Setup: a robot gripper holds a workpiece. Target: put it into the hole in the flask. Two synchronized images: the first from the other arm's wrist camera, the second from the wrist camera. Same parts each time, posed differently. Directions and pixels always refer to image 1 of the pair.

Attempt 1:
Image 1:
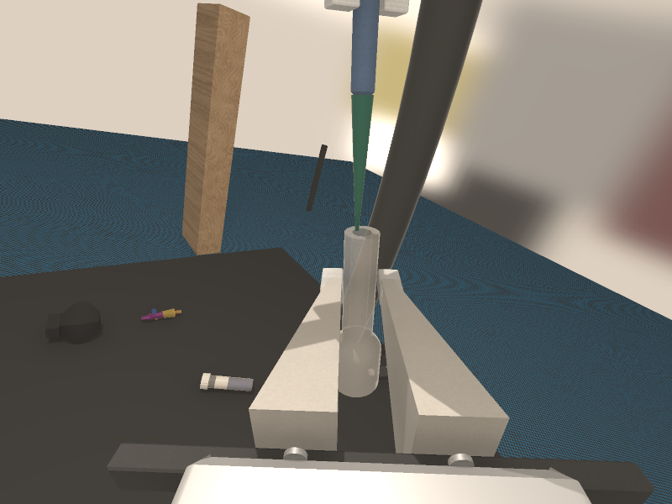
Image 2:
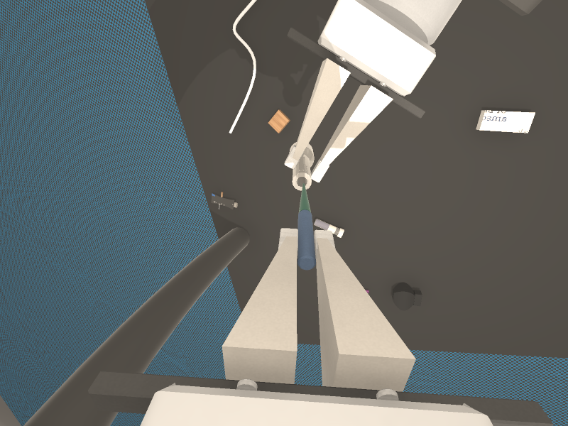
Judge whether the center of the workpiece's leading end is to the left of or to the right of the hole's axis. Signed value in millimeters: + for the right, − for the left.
-2.3
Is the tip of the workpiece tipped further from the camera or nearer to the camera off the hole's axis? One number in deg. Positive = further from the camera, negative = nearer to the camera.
0
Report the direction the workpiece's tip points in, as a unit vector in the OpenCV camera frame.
[-0.01, 0.90, 0.44]

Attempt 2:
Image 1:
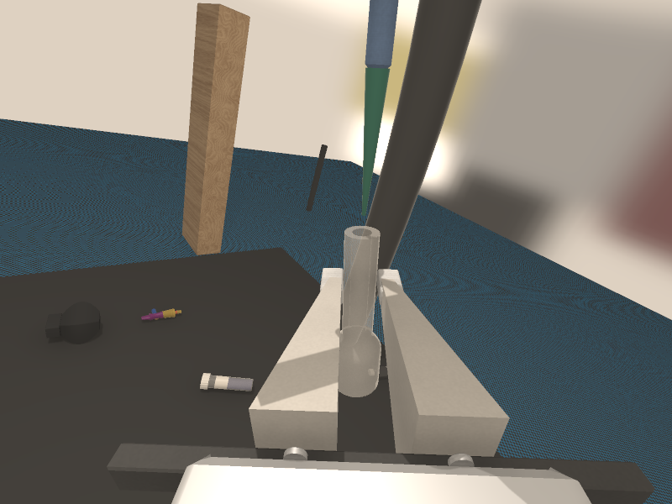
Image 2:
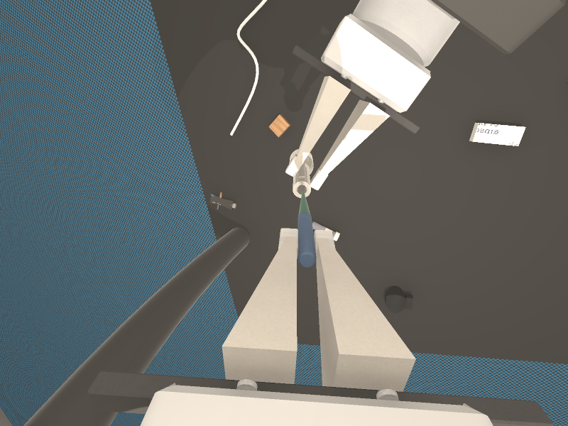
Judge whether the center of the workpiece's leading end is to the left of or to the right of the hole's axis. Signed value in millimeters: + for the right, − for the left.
+0.3
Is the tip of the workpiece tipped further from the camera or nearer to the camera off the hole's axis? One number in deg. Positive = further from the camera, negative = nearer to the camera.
+4
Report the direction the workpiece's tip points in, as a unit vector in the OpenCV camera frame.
[-0.04, 0.86, 0.51]
